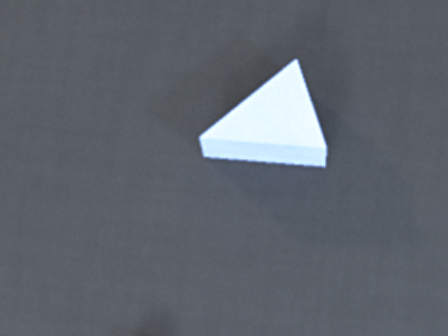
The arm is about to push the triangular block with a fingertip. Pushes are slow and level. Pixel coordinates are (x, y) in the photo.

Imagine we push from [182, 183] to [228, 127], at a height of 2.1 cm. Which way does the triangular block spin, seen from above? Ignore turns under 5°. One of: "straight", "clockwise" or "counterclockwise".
clockwise
